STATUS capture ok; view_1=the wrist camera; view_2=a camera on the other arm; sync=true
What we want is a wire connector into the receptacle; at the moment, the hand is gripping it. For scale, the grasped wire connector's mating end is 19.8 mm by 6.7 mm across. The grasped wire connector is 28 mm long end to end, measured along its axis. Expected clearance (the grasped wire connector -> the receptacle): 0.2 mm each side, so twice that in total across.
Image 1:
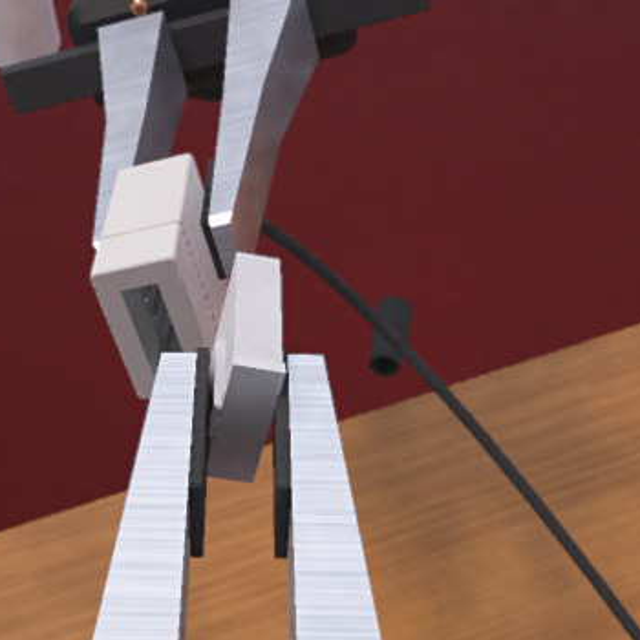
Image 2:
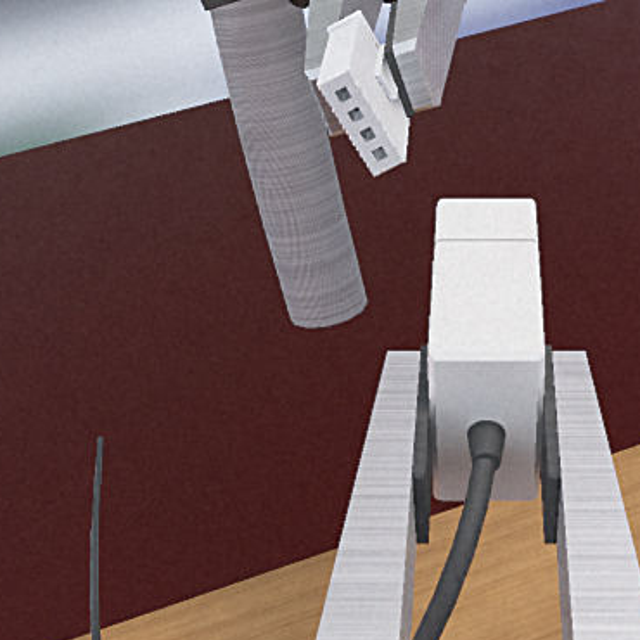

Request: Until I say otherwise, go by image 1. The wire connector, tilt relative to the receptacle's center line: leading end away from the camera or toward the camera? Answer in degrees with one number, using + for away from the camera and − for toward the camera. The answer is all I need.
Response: -2.7
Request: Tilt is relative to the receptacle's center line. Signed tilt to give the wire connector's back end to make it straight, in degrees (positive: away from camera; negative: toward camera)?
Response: -2.7°
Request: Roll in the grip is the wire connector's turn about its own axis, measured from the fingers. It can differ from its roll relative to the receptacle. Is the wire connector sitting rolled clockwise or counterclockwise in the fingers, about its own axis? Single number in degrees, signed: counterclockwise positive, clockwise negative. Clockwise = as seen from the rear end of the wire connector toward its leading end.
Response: -10.9
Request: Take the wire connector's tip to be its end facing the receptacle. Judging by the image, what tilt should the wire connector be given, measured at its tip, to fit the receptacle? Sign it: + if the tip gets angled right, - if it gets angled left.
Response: 2.2°
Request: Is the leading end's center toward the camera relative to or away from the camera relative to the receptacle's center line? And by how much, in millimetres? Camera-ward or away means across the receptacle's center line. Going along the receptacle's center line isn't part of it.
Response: Toward, 23.3 mm
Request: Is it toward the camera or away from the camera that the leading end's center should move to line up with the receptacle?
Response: Away
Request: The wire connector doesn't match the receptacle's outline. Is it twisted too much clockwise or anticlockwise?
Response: clockwise
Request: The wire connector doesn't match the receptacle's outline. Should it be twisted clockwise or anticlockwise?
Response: anticlockwise
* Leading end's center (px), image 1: (245, 306)
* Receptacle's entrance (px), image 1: (156, 332)
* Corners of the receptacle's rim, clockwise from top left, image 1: (120, 291), (157, 283), (190, 371), (154, 378)
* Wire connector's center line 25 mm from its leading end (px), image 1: (243, 411)
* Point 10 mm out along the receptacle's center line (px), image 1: (150, 364)
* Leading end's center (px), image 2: (361, 124)
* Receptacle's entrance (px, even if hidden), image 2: (486, 271)
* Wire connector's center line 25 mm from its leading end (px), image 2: (370, 72)
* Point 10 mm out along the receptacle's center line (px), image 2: (486, 240)
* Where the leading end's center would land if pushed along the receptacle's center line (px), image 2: (349, 191)
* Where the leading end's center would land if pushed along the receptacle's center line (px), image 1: (250, 232)
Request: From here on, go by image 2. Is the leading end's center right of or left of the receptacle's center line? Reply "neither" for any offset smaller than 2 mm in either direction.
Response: Left
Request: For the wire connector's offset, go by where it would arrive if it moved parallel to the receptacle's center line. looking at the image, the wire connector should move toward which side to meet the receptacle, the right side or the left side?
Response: the right side
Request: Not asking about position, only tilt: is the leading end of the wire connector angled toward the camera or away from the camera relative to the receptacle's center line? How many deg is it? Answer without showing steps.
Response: Toward, 3.5°
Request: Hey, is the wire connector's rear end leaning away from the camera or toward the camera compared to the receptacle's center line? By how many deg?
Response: Away, 3.5°
